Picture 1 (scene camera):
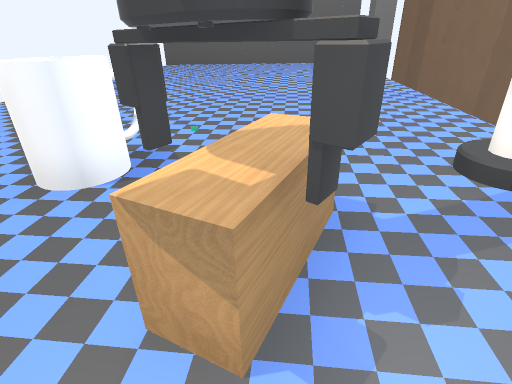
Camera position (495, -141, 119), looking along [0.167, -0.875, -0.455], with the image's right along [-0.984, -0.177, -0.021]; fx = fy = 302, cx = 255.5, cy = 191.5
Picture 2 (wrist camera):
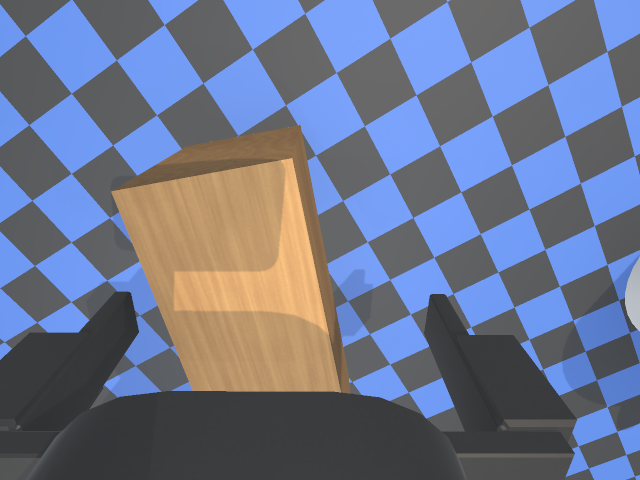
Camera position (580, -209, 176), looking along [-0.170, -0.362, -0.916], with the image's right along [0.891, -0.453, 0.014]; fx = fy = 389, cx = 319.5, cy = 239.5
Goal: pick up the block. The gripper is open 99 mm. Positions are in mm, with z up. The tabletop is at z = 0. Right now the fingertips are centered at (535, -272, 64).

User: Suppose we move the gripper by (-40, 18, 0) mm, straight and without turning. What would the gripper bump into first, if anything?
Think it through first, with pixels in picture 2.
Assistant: Path of the gripper's tip: (282, 312) to (154, 320)
Height above the table: 64 mm to 64 mm
After 34 mm, a finger hits the block at (330, 349).
Answer: The block

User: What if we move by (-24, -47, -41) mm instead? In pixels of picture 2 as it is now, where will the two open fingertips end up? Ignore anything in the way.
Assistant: (190, 355) and (391, 356)

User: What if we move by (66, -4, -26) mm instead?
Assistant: (314, 213) and (574, 216)
